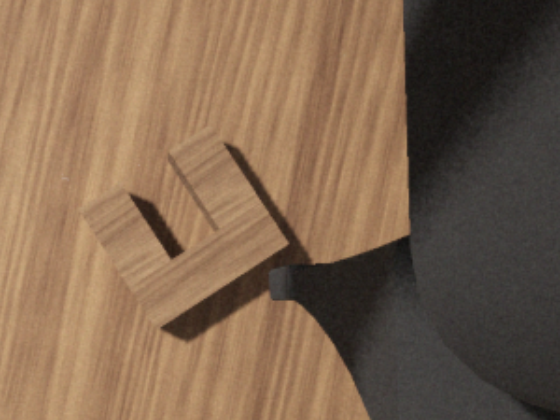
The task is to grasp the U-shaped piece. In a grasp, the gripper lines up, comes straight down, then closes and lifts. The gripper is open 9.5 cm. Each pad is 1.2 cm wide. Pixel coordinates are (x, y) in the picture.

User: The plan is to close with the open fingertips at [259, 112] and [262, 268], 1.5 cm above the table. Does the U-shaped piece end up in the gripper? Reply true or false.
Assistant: false
